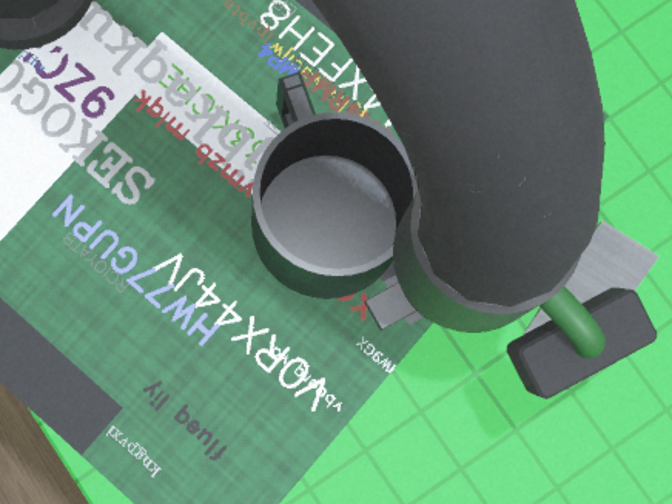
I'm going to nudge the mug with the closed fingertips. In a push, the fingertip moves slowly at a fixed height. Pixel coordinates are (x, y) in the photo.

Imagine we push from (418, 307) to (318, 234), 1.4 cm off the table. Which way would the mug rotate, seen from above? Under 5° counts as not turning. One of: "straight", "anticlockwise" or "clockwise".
clockwise
